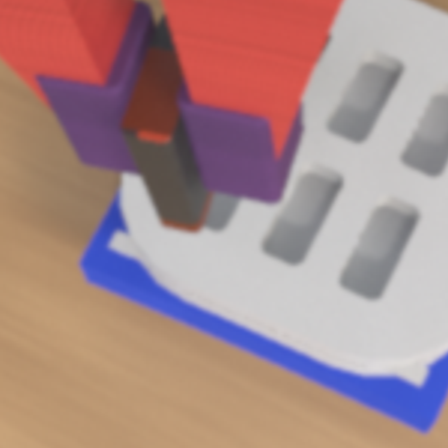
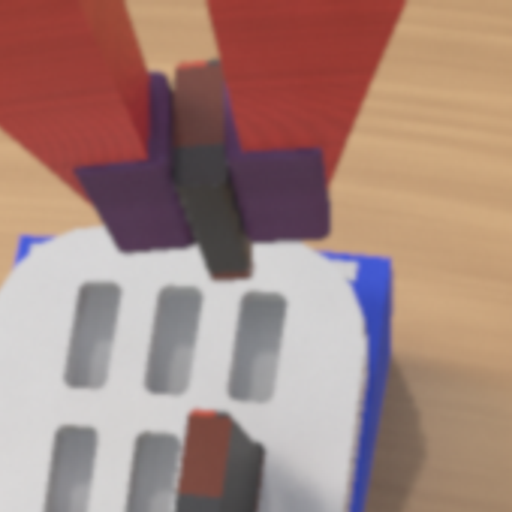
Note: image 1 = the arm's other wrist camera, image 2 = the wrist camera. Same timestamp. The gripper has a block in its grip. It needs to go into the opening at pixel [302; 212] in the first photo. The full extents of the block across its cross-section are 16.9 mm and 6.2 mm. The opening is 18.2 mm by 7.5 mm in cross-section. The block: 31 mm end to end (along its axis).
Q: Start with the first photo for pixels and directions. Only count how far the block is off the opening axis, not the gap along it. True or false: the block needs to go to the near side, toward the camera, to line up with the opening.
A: False

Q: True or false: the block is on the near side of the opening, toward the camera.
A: True

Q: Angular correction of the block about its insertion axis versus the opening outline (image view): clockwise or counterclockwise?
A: clockwise

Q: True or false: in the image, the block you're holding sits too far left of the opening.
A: True

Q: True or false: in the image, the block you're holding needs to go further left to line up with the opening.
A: False

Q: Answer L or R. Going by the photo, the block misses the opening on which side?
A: L

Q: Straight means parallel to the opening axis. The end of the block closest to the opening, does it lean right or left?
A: It leans right.

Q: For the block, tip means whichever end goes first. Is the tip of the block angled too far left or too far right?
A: Too far right

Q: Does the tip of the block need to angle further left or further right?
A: Further left
